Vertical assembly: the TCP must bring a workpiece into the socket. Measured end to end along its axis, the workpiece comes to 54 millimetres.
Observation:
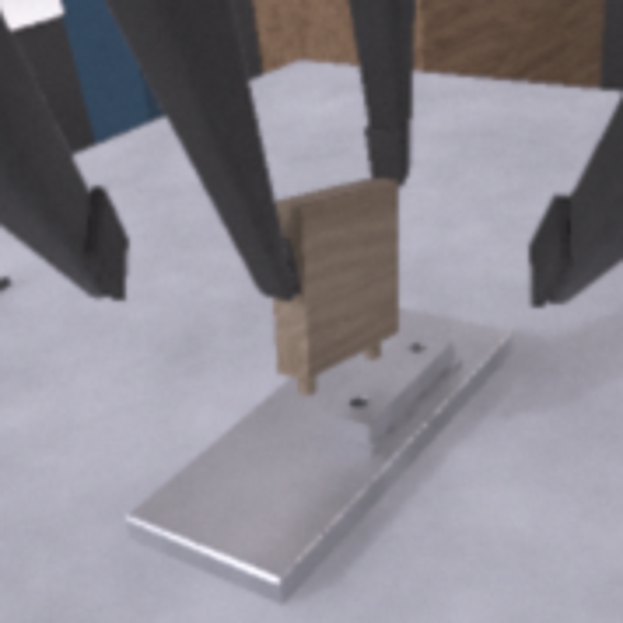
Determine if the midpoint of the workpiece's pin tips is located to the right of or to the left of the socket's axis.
Left
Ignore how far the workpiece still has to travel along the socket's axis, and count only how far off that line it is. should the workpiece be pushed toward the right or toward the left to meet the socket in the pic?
toward the right
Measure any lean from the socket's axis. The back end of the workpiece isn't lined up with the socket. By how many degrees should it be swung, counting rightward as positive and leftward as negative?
-4°
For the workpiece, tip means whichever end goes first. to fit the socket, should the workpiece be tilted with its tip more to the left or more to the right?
right
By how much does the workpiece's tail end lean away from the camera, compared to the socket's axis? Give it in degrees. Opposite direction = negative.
13
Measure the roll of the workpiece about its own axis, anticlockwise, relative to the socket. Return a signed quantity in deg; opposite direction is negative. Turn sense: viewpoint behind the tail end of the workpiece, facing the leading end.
2
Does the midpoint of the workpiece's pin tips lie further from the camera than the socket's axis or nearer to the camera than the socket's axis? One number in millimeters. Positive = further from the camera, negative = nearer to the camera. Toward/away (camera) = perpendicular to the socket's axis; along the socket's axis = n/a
-17.9
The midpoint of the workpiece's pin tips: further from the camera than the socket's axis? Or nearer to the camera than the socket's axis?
Nearer
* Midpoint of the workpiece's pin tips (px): (342, 374)
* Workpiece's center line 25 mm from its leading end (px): (339, 292)
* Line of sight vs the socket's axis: 58 degrees
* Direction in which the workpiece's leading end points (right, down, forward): [0.03, 0.92, 0.40]
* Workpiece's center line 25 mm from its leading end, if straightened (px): (333, 299)
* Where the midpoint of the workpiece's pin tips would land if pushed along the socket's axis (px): (346, 409)
